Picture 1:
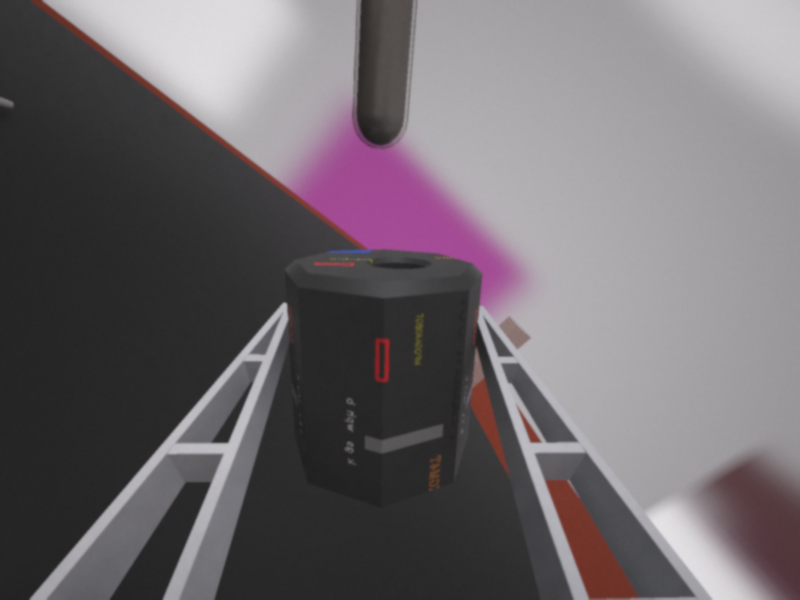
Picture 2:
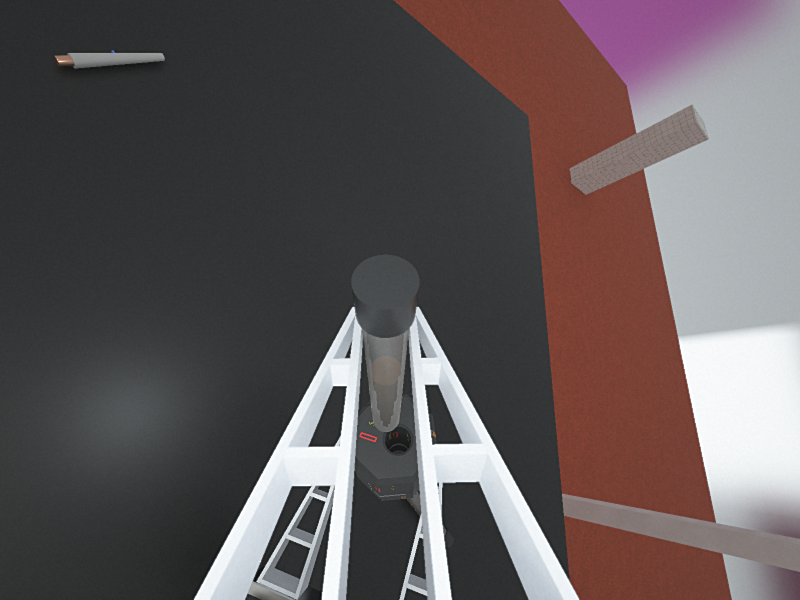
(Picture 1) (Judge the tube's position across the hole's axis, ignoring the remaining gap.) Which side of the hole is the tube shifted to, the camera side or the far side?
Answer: The camera side, 0.9 mm.
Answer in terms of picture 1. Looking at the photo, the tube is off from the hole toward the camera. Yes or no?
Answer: Yes
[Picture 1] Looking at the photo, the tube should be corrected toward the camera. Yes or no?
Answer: No
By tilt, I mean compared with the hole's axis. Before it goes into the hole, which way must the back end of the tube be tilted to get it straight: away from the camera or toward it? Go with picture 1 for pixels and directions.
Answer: The back end must be tilted 2.2° away from the camera.
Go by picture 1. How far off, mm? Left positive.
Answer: 5.2 mm
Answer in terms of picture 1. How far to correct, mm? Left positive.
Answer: -5.2 mm
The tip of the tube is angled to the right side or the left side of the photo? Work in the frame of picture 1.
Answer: It is angled to the left side.
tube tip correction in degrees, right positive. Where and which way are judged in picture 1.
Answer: 3.0
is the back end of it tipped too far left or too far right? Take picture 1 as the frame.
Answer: right
